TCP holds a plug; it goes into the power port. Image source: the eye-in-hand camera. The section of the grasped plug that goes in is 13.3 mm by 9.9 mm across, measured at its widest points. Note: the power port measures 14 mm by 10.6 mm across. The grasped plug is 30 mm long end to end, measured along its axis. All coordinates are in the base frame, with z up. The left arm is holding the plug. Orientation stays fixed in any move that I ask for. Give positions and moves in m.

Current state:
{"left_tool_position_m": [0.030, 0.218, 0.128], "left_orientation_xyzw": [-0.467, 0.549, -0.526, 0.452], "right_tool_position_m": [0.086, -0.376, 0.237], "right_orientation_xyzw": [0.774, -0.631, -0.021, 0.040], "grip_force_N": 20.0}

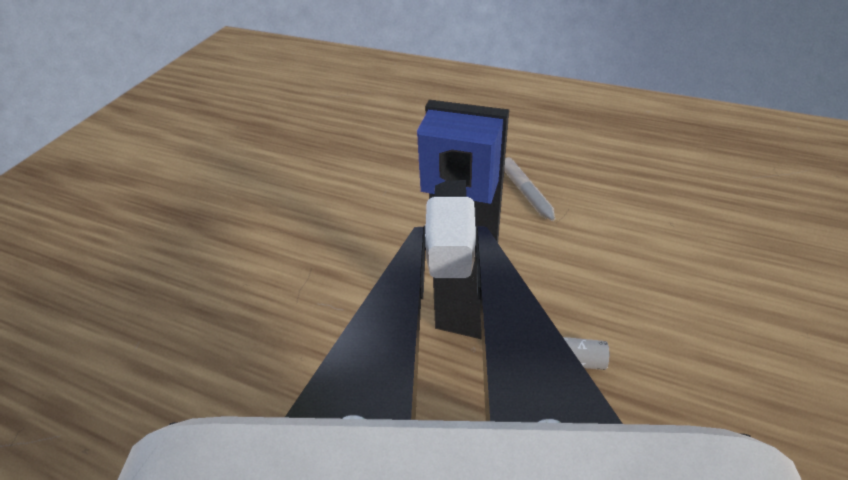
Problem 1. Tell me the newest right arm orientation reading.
[0.774, -0.631, -0.021, 0.040]
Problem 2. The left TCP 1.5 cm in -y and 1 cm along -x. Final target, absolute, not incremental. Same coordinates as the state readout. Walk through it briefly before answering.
Now at [0.030, 0.218, 0.128]
Move by [-0.010, -0.015, 0.000]
x: 0.030 - 0.010 = 0.020
y: 0.218 - 0.015 = 0.203
z: 0.128 + 0.000 = 0.128
So: [0.020, 0.203, 0.128]
